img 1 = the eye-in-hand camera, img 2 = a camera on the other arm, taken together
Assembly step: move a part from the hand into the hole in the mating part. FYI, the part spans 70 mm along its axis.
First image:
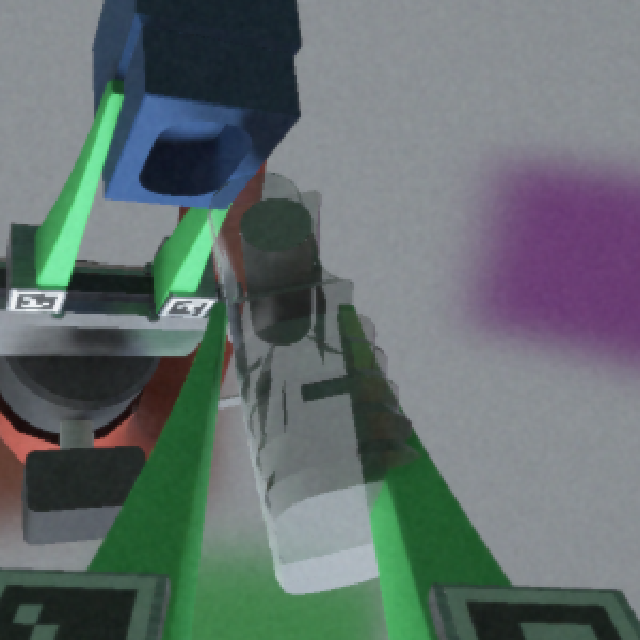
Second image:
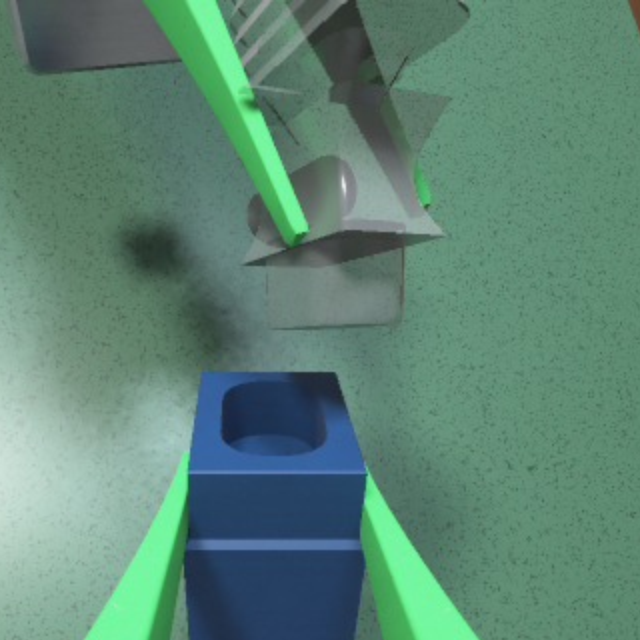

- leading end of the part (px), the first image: (255, 226)
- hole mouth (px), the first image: (193, 162)
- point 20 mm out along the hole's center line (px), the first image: (199, 245)
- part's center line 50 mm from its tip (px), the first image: (312, 431)
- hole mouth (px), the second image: (272, 414)
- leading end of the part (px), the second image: (330, 327)
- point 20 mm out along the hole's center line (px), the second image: (275, 320)
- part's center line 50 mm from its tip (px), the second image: (331, 47)
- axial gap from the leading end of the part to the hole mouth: 16.9 mm
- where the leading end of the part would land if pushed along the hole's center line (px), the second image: (324, 403)
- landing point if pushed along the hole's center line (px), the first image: (248, 157)
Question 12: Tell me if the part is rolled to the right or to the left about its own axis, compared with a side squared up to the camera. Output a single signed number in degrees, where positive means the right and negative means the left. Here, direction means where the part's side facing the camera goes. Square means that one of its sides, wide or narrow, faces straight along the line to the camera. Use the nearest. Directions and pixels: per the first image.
+6.9
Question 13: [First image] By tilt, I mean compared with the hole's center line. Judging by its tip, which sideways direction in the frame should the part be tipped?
Right
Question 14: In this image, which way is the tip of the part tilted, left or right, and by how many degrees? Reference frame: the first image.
Left, 6.4 degrees
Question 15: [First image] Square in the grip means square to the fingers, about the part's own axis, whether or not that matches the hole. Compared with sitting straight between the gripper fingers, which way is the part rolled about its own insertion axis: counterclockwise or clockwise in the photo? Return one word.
counterclockwise
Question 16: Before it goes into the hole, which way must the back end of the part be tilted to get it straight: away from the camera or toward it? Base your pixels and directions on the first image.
The back end must be tilted 20.3° away from the camera.
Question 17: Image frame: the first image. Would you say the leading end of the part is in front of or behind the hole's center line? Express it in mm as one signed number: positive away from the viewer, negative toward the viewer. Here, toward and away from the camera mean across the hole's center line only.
-0.6
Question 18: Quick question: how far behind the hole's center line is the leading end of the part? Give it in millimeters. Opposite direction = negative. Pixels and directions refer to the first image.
-0.6
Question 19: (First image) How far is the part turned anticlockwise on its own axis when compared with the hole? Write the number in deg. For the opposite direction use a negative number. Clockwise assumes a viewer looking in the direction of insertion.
+23.4
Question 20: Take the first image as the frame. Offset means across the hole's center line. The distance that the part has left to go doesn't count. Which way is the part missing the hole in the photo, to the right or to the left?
It's missing it to the right.
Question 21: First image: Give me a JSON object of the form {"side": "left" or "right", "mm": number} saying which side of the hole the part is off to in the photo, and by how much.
{"side": "right", "mm": 12.6}
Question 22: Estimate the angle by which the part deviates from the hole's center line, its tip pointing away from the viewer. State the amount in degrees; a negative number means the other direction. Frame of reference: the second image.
-21.0
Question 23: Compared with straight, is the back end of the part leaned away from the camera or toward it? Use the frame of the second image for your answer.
Away from the camera
